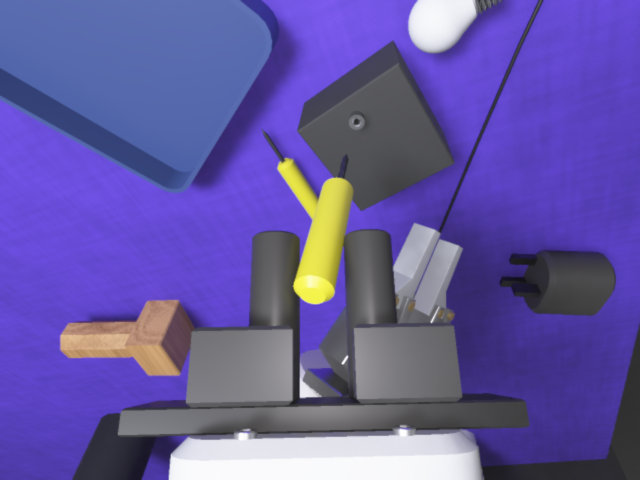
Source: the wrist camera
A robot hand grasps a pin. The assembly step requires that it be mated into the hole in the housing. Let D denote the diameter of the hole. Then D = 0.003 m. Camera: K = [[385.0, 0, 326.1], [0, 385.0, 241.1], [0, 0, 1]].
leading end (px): [346, 154]
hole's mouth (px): [356, 122]
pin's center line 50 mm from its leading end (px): [324, 245]
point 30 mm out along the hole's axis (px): [356, 157]
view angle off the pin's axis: 31 degrees
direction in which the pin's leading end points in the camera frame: [0.16, -0.68, 0.72]
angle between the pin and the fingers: 31 degrees
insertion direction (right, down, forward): [0.06, -0.67, 0.74]
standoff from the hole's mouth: 28.0 mm
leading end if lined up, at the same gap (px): [356, 155]
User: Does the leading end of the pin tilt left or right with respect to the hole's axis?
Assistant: right
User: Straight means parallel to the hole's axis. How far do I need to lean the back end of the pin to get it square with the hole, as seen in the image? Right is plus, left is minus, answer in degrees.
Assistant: 6°
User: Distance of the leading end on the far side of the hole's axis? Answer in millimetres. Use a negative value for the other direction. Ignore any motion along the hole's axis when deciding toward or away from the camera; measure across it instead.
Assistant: -0.3
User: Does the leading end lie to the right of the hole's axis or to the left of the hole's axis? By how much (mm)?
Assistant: left, 3.8 mm
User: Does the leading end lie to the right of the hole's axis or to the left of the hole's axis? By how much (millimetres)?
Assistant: left, 3.8 mm
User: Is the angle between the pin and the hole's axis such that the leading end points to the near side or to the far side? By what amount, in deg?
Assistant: near side, 1 degree
